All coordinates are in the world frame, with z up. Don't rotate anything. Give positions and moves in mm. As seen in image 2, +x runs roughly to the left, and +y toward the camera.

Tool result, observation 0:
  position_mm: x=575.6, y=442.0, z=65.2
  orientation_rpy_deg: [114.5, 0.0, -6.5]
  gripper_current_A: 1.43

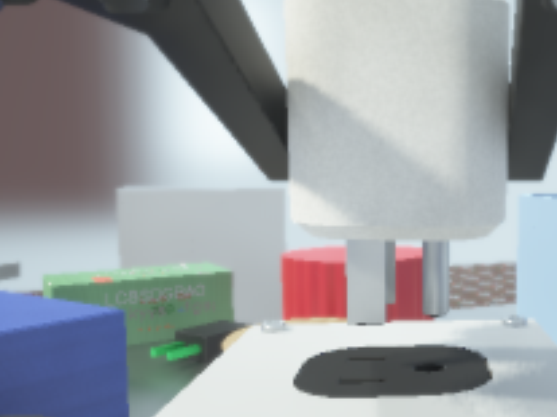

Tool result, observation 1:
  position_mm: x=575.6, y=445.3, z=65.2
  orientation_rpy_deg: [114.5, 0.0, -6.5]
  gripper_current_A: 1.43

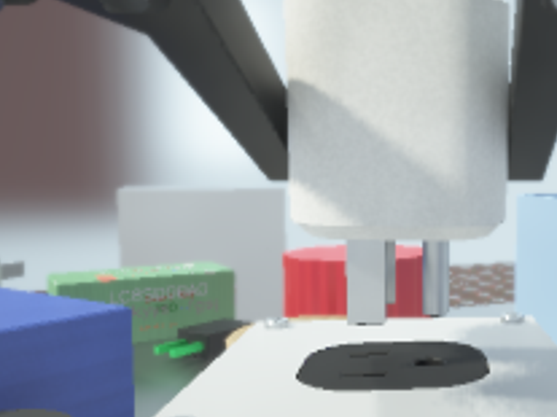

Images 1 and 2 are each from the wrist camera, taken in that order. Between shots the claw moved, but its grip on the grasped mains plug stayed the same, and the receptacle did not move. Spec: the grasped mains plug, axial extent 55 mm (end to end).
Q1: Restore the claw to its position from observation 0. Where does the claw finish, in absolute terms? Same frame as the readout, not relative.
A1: x=575.6, y=442.0, z=65.2
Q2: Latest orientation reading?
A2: [114.5, 0.0, -6.5]
